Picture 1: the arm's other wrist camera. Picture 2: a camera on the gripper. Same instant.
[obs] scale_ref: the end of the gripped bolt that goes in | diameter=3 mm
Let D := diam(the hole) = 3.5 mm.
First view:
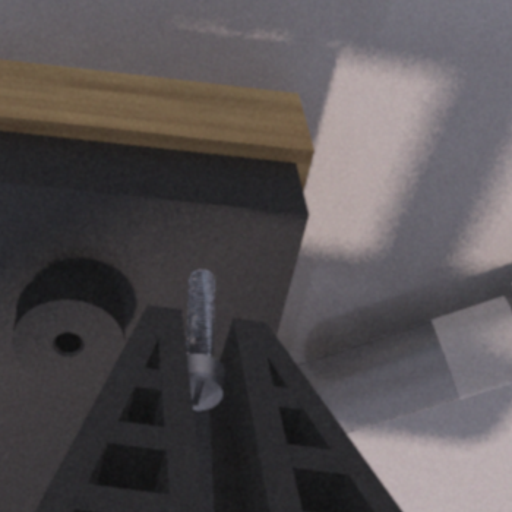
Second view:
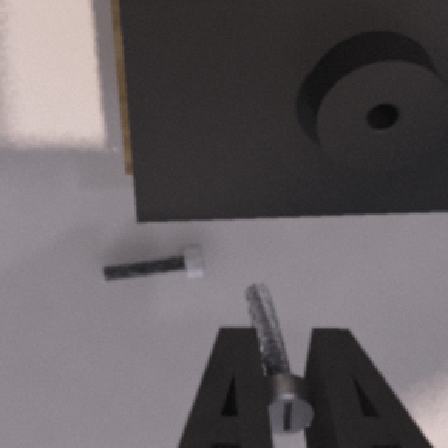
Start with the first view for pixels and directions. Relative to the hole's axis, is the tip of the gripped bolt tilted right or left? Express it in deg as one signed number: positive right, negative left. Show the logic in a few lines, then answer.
Tip at (202, 278)
10 mm back along its center line: (199, 337)
If it were straight, that would be at (207, 332)
The difference has a component of 7.1 px left
At about 9.14 px/mm, that's 7.1 / 9.14 = 0.8 mm
Its back end leans asin(0.8 / 10) = 5° that way, so its tip points right
=> 5
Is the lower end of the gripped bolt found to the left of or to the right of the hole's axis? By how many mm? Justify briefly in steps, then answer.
Tip at (202, 278), hole at (68, 344)
Gap along the axis ≈ 7.8 mm
Pushed straight in, it lands at (198, 241)
Its miss has a component of 130.2 px right
Scale that way ≈ 7.83 px/mm
Offset = 130.2 / 7.83 = 16.6 mm
=> Right, 16.6 mm
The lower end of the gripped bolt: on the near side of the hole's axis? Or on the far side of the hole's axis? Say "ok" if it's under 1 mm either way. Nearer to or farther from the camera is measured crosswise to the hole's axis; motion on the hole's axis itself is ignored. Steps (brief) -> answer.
The first view: tip at (202, 278), hole at (68, 344)
The second view: tip at (257, 292), hole at (383, 119)
Let g be the gap along the axis, d the offset away from the first view's camera, and s the offset to the right in the first view
s ≈ 16.6 mm
In the first view it looks -8.8 mm out along the axis: 0.64 g + 0.76 d - 0.07 s = -8.8
In the second view it looks 13.9 mm out along the axis: 0.59 g - 0.78 d - 0.21 s = 13.9
Solving: g = 7.7 mm, d = -16.5 mm
=> Near side
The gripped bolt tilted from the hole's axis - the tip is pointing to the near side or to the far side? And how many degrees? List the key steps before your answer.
If it were straight, the gripped bolt would be seen about 36° from end-on
It's seen about 40° from end-on
Its back end leans 40 - 36 = 4° to the far side, so its tip points to the near side
=> Near side, 4°
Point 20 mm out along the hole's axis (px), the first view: (60, 453)
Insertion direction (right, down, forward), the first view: [0.00, -0.61, 0.79]
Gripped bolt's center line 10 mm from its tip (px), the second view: (272, 354)
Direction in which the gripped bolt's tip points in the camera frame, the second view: [-0.07, -0.49, 0.87]
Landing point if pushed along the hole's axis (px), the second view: (251, 246)
